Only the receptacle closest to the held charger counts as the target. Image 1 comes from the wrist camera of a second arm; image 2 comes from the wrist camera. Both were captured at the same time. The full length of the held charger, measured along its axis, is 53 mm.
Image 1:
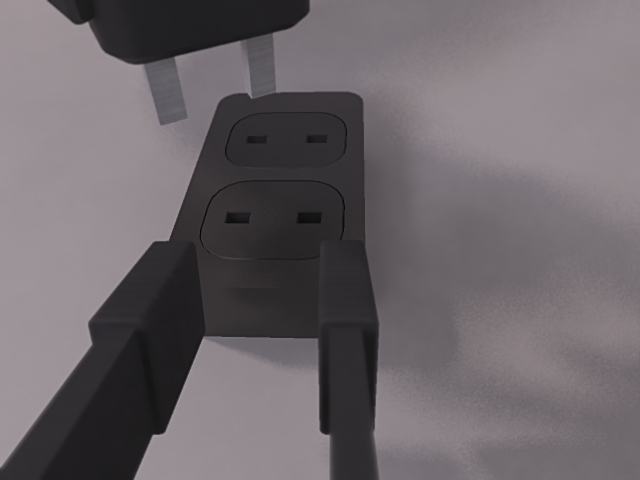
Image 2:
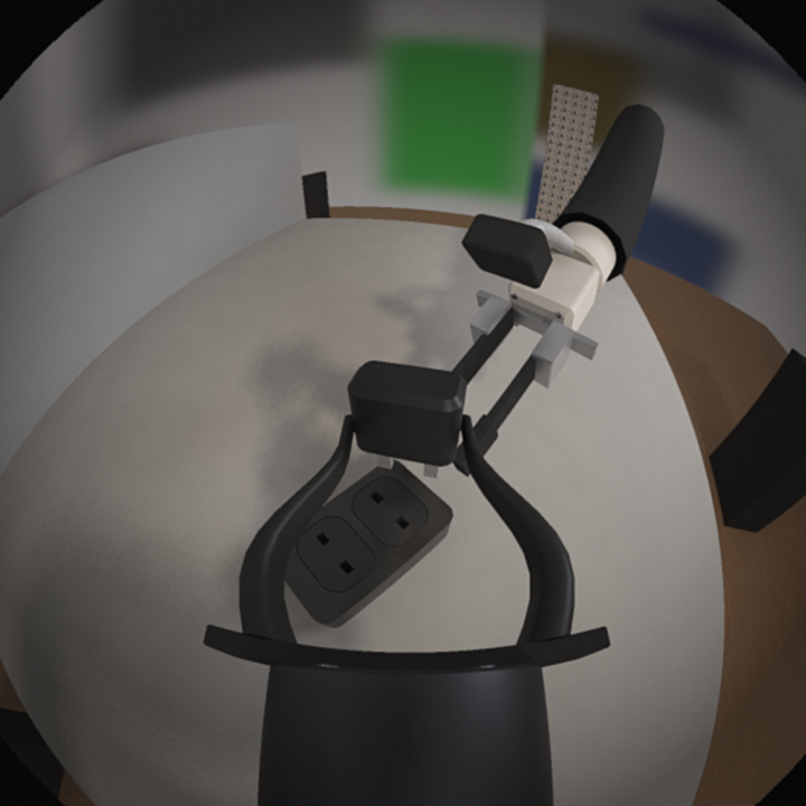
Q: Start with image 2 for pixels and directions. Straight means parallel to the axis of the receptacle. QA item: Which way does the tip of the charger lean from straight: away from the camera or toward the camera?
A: The tip leans 4.5° toward the camera.
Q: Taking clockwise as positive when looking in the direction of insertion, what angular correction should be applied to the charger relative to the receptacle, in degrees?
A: 32.2°
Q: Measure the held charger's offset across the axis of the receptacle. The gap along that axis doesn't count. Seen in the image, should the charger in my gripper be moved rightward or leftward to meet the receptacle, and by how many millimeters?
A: Leftward, 10.6 mm
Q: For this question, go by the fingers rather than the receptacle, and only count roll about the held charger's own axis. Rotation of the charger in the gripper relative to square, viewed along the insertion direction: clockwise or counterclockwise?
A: Clockwise
